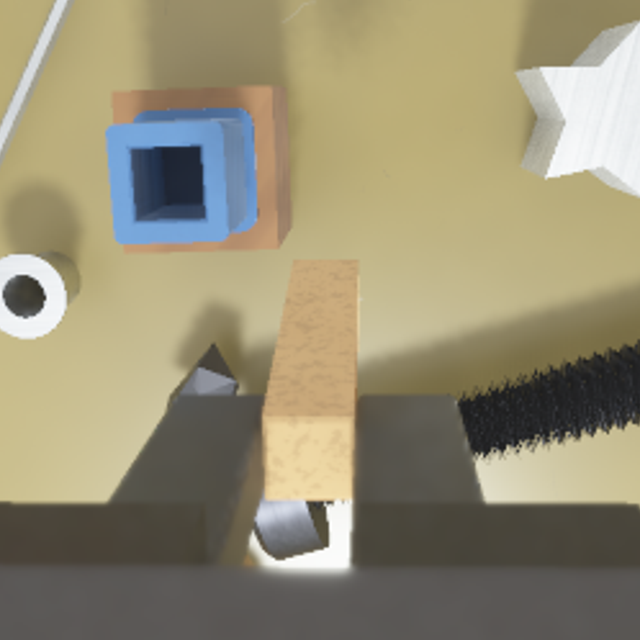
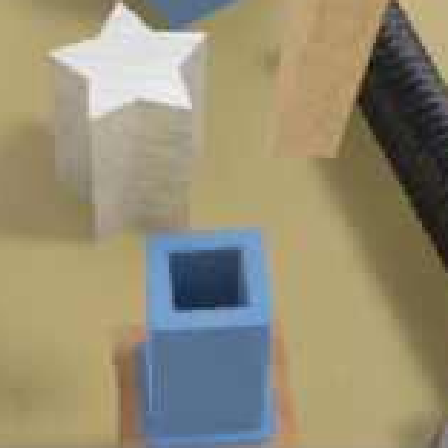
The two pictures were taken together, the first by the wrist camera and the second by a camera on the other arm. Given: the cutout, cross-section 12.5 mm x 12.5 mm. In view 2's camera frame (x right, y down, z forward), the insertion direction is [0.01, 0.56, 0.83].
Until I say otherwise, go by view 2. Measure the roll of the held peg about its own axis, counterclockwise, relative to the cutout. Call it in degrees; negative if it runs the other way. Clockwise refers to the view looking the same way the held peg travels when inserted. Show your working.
Across its leading end, its midline runs from x=271, y=131 to x=327, y=134
Matched to the cutout, that would run from x=271, y=132 to x=327, y=134
So it's rolled about 1° clockwise
Final answer: -1

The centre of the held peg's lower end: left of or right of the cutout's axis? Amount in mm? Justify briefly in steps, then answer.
Leading end at x=299, y=133, cutout at x=207, y=277
Gap along the axis ≈ 3.8 mm
Pushed straight in, it lands at x=298, y=147
Its miss has a component of 82.0 px right
Scale that way ≈ 5.75 px/mm
Offset = 82.0 / 5.75 = 14.3 mm
Final answer: Right, 14.3 mm

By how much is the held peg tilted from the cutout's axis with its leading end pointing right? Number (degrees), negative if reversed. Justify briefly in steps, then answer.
Leading end at x=299, y=133
30 mm back along its center line: x=337, y=14
If it were straight, that would be at x=310, y=14
The difference has a component of 26.4 px right
At about 6.14 px/mm, that's 26.4 / 6.14 = 4.3 mm
Its back end leans asin(4.3 / 30) = 8° that way, so its leading end points left
Final answer: -8

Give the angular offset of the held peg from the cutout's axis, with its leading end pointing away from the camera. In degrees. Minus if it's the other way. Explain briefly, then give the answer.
Leading end at x=299, y=133
30 mm back along its center line: x=337, y=14
If it were straight, that would be at x=310, y=14
The difference has a component of 3.0 px farther from the camera
At about 4.46 px/mm, that's 3.0 / 4.46 = 0.7 mm
Its back end leans asin(0.7 / 30) = 1° that way, so its leading end points closer to the camera
Final answer: -1

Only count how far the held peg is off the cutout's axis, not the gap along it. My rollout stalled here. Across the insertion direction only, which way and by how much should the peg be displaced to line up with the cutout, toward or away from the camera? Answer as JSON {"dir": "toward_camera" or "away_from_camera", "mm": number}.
{"dir": "toward_camera", "mm": 30.0}
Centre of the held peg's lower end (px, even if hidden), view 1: x=326, y=289
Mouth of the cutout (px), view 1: x=167, y=183
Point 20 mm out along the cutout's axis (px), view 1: x=147, y=192
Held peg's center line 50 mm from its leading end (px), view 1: x=315, y=396
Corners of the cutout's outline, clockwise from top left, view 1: x=129, y=148, x=200, y=145, x=205, y=219, x=135, y=221
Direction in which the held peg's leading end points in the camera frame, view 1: [0.04, -0.44, 0.90]
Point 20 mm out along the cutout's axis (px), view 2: x=210, y=205
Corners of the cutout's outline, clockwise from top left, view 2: x=168, y=250, x=240, y=246, x=248, y=305, x=173, y=310
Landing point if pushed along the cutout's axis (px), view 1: x=327, y=286
